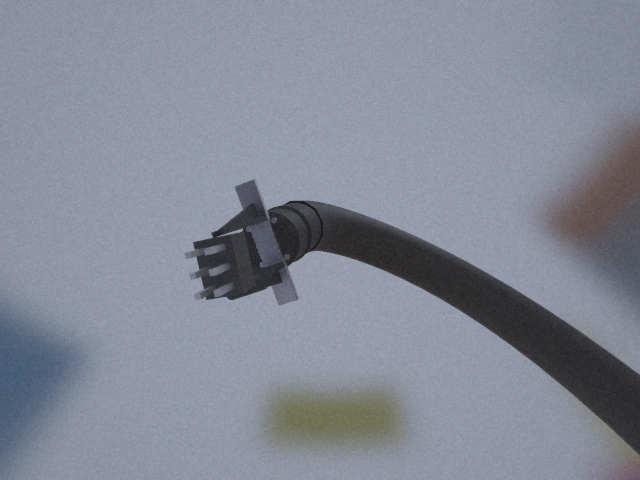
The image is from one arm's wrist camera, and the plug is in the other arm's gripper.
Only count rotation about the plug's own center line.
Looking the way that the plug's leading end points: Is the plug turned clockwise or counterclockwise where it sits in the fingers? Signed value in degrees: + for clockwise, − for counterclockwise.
-7.4
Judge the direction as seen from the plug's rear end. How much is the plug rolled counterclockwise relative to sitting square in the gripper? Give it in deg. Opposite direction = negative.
7.4
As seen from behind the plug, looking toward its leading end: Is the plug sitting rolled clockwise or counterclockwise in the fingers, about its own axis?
Counterclockwise
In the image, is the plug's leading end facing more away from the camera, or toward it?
Toward
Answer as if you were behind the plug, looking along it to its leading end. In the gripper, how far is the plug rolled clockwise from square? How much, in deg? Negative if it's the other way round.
-7.4
